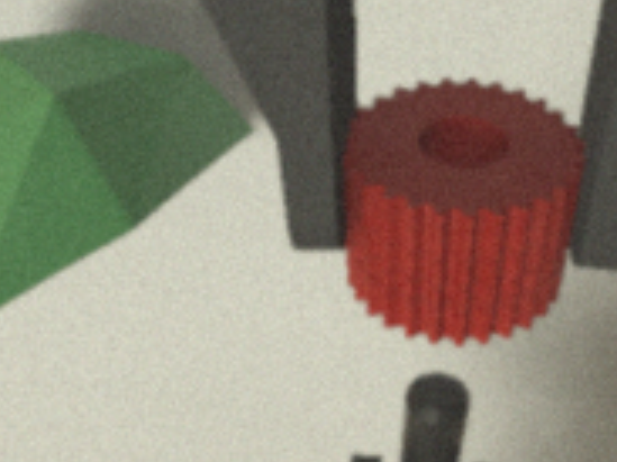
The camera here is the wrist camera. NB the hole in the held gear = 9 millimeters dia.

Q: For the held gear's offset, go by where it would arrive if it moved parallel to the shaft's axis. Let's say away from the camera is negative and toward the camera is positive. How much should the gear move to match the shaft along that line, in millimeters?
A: +1.5 mm
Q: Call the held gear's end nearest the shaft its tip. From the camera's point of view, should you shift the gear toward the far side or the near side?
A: The near side
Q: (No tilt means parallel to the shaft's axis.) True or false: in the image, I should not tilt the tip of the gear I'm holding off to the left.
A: False
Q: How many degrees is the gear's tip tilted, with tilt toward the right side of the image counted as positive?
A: 3°
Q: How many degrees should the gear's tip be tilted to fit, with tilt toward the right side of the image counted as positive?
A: -3°
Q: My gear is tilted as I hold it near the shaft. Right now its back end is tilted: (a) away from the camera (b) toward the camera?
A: a
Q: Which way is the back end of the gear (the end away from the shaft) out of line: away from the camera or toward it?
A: Away from the camera
